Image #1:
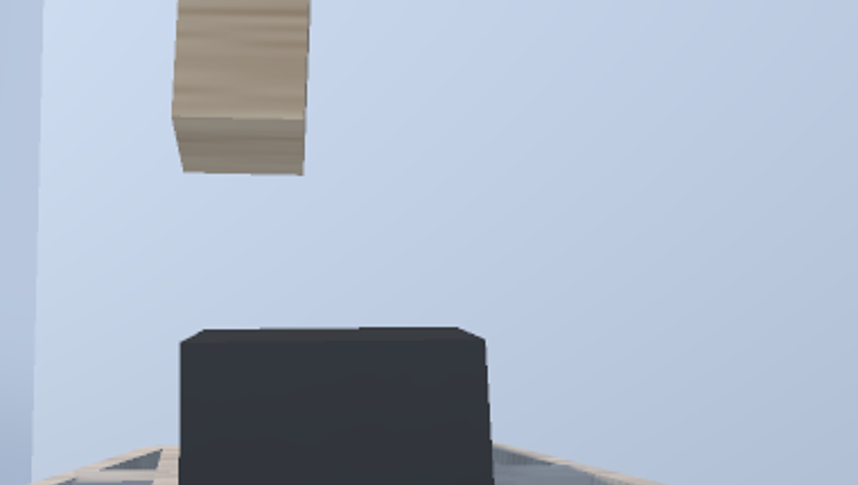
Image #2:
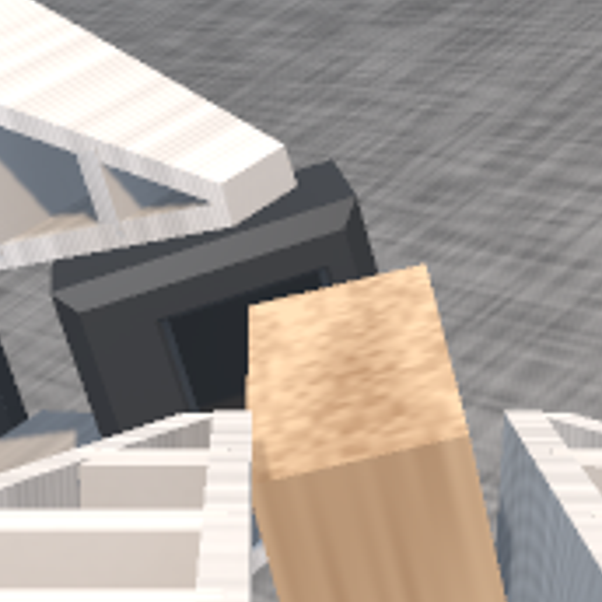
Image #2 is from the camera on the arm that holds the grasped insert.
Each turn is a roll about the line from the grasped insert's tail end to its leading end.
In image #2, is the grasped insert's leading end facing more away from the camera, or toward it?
Away

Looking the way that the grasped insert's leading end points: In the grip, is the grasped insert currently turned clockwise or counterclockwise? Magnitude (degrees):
Counterclockwise, 14 deg

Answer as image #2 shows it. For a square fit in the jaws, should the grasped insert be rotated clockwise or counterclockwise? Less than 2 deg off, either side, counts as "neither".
Clockwise
